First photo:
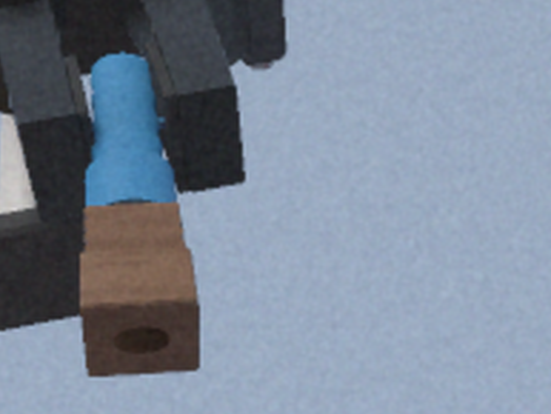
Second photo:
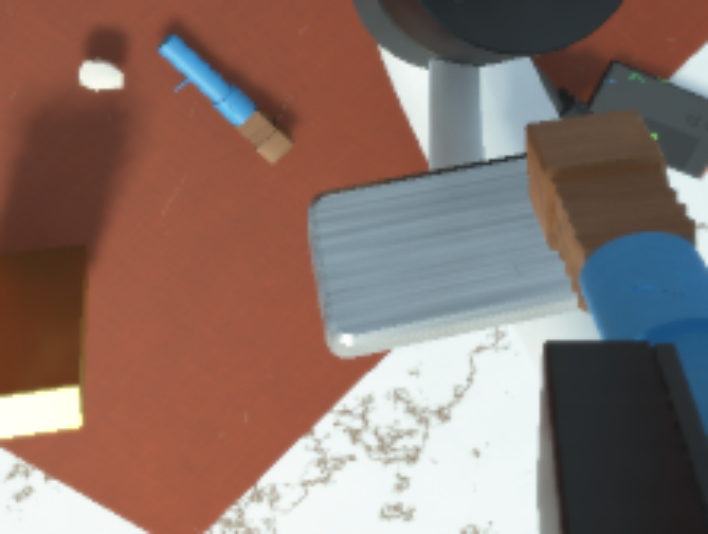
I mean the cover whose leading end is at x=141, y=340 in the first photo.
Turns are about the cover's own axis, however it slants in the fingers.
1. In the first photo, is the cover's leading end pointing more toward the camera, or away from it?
toward
